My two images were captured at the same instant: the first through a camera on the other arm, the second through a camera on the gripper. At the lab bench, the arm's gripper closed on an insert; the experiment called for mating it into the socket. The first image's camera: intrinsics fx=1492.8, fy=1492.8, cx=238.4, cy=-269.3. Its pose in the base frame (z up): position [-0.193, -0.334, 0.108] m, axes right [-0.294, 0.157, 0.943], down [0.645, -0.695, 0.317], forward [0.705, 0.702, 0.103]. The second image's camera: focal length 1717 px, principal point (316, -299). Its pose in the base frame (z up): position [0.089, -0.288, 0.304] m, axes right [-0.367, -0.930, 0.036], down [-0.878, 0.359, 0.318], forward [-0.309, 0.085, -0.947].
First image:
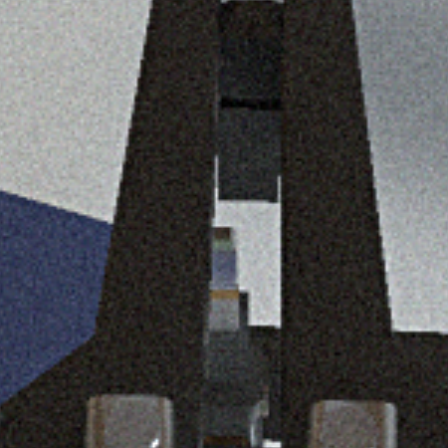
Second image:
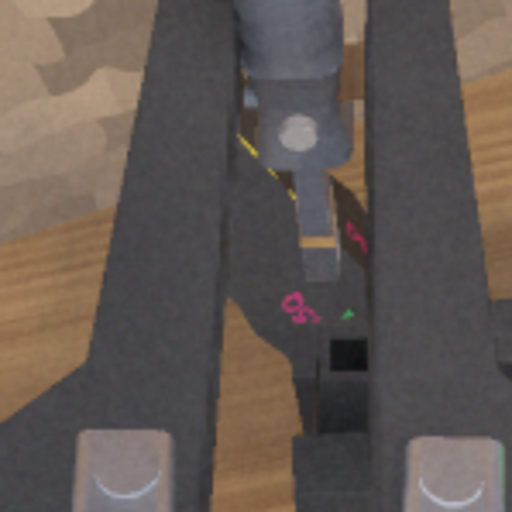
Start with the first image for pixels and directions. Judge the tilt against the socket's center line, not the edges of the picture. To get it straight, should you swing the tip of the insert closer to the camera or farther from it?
farther
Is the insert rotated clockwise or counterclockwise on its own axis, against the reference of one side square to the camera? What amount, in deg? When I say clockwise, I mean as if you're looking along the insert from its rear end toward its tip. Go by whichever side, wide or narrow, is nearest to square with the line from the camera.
Can't tell exactly from this view: somewhere between 22° clockwise and 10° counterclockwise. I'd look again from closer, or from another side.
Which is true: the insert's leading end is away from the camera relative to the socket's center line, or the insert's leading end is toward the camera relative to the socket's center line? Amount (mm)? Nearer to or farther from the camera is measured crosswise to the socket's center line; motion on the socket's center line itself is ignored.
Away, 3 mm
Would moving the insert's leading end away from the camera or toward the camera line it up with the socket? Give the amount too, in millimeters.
Toward, 3 mm
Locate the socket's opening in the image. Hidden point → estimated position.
(249, 181)
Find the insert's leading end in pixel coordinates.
(222, 233)
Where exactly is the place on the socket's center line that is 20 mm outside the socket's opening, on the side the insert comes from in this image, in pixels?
(247, 312)
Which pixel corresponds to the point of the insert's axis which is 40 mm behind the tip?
(224, 444)
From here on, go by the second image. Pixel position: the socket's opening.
(349, 353)
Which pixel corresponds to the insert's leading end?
(324, 273)
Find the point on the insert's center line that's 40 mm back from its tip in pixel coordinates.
(292, 33)
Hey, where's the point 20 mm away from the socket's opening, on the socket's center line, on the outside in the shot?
(355, 247)
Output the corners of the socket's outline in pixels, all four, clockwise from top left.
(331, 337), (365, 337), (367, 369), (332, 369)
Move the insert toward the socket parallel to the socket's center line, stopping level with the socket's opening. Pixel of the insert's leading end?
(322, 328)
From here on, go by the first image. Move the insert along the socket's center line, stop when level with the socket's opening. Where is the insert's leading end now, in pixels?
(222, 163)
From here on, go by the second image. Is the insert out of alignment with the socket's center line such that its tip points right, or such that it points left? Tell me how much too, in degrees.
Right, 6°
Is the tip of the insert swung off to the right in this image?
Yes.
